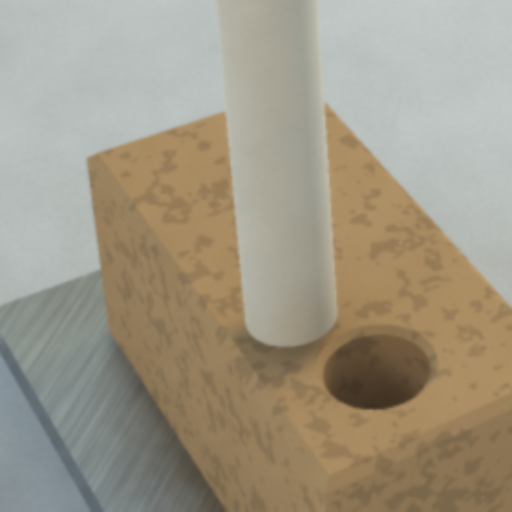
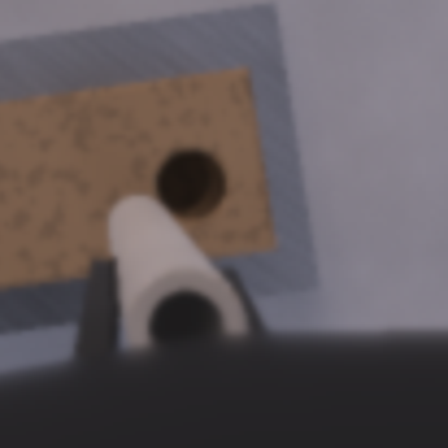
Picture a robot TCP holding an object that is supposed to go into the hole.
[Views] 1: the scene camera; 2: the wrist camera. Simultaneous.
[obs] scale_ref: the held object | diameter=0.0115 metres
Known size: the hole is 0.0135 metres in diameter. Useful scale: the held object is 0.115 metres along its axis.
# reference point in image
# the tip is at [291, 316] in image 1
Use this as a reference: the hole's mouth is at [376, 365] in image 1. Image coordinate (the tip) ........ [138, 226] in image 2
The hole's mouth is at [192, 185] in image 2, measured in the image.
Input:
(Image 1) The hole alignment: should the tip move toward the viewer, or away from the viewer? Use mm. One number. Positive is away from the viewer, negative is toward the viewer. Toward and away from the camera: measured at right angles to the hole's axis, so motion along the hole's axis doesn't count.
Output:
-7.7

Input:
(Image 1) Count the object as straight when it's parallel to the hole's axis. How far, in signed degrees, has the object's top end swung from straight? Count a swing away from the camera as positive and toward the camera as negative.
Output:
+3°

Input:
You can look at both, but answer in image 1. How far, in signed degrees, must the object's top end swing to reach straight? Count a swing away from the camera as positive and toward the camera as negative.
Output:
-3°

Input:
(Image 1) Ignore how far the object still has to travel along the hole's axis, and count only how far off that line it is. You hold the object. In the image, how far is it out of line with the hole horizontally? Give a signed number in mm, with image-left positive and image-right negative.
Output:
+10.3 mm

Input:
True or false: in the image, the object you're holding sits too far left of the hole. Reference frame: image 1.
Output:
True

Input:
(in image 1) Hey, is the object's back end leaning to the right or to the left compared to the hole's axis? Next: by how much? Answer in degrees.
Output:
1° left

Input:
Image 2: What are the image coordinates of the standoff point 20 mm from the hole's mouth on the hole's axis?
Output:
[206, 191]

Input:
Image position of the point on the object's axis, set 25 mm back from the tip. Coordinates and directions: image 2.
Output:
[144, 238]

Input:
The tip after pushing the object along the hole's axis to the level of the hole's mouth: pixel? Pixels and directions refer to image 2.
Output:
[137, 225]

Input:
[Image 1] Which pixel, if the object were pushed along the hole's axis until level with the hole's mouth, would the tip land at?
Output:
[292, 331]
